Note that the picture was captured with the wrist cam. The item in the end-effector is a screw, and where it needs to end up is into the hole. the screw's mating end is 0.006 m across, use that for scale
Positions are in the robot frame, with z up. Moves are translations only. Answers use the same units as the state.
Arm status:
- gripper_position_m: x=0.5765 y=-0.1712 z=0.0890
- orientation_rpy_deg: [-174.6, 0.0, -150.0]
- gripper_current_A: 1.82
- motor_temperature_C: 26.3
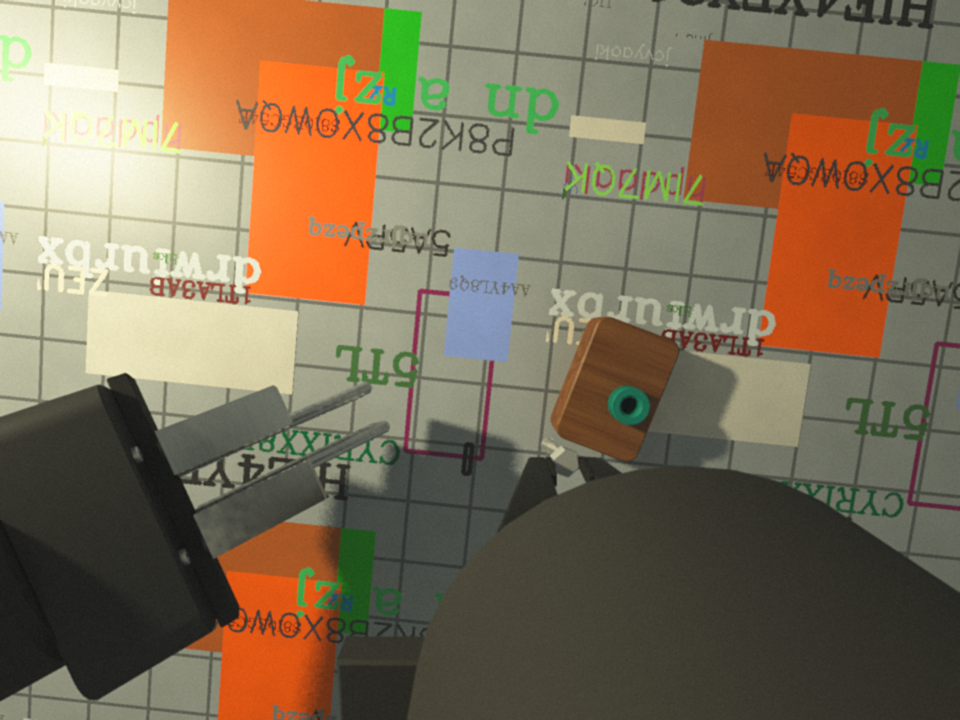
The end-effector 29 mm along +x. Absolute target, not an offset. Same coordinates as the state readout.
x=0.6055 y=-0.1712 z=0.0890
